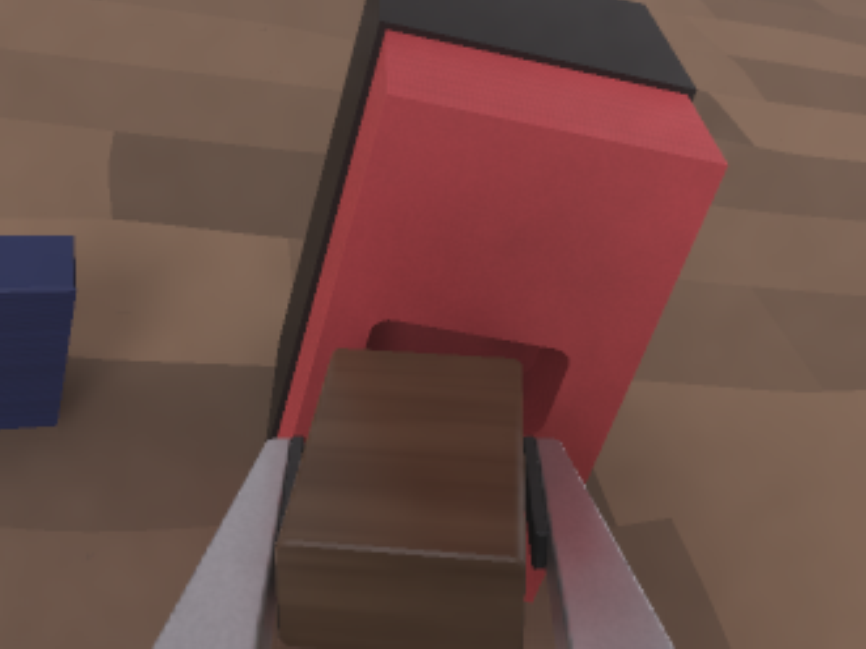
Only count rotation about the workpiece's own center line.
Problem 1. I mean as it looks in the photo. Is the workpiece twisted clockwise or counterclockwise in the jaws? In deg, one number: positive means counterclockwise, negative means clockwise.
-0.2

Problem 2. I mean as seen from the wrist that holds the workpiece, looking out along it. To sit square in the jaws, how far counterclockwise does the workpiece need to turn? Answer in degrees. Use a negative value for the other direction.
0.2
